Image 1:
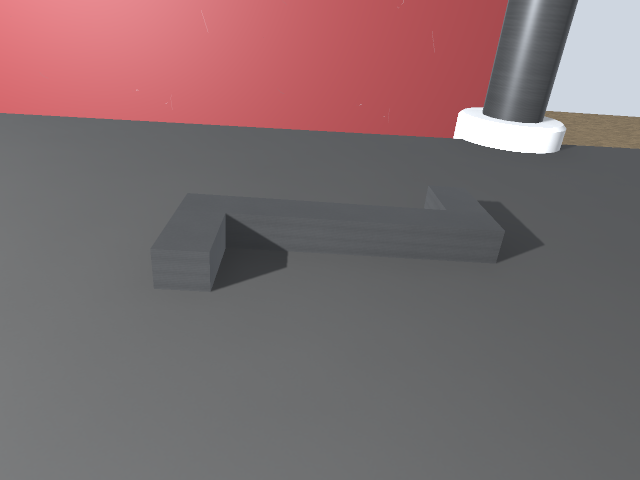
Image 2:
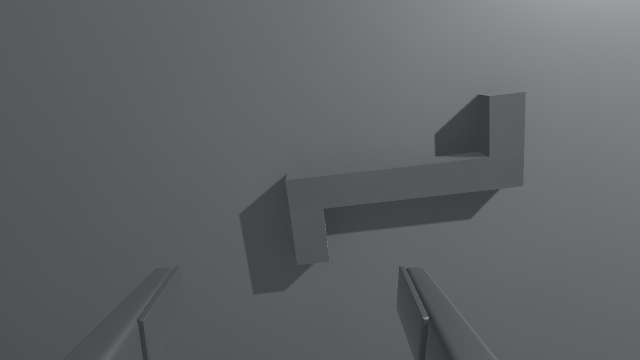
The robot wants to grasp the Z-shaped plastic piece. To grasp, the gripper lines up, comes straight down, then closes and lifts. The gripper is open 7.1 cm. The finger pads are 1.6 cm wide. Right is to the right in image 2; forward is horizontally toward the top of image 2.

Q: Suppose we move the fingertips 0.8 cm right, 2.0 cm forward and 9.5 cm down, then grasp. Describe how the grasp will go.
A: A finger hits the Z-shaped plastic piece on the way in.

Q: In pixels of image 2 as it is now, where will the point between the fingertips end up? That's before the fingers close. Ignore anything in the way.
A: (314, 163)
